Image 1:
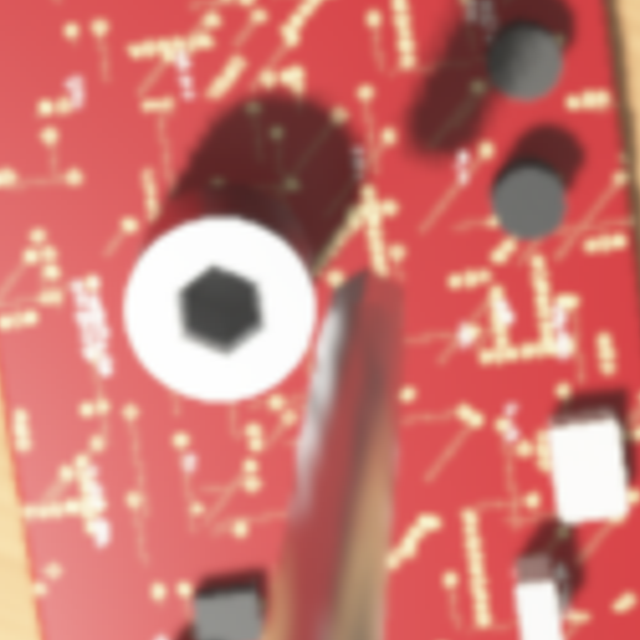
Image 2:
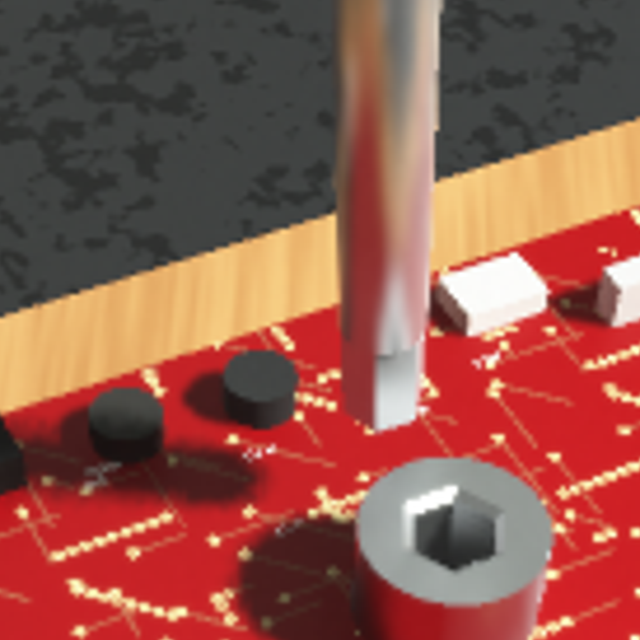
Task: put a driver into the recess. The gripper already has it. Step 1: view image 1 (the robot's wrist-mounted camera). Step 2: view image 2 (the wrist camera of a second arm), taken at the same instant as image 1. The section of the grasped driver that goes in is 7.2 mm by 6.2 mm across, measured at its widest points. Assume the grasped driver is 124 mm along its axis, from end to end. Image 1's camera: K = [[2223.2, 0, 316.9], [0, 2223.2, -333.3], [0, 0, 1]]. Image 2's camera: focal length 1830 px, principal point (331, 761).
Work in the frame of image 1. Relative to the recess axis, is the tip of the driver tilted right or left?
right
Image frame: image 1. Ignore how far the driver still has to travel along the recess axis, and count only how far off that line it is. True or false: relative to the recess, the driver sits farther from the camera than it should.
False
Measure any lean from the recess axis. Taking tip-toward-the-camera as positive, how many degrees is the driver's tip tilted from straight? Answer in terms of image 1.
-5 degrees
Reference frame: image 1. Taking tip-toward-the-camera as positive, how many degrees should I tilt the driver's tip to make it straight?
5 degrees
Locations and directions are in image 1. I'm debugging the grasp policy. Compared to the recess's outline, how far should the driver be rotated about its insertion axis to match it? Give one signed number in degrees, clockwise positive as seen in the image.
-8°
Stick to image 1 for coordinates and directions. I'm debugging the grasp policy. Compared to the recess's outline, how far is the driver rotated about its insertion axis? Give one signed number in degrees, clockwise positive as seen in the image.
8°
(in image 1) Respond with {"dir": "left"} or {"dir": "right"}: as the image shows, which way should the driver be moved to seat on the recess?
{"dir": "left"}
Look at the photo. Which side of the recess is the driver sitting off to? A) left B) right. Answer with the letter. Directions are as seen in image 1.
B
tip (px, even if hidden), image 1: (368, 305)
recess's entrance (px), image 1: (220, 310)
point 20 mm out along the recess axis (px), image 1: (209, 414)
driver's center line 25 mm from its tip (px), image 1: (354, 411)
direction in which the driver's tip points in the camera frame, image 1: [0.07, -0.04, 1.00]
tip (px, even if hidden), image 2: (382, 402)
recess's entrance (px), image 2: (454, 528)
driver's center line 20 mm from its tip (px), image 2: (383, 227)
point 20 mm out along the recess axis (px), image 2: (481, 345)
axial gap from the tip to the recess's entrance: 2.5 mm
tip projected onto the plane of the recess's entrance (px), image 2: (380, 423)
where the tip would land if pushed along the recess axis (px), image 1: (368, 293)
